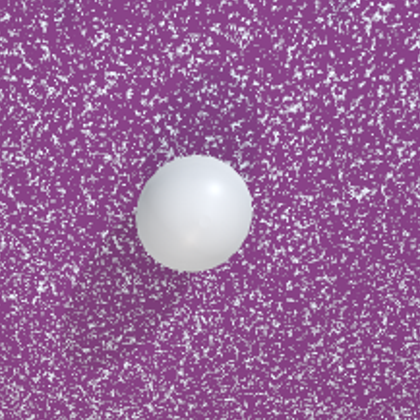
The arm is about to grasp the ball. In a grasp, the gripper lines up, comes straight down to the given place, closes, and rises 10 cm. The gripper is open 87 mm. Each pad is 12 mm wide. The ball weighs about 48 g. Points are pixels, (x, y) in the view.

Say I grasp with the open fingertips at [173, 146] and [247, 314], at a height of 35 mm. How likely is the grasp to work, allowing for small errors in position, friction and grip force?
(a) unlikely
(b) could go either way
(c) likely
b
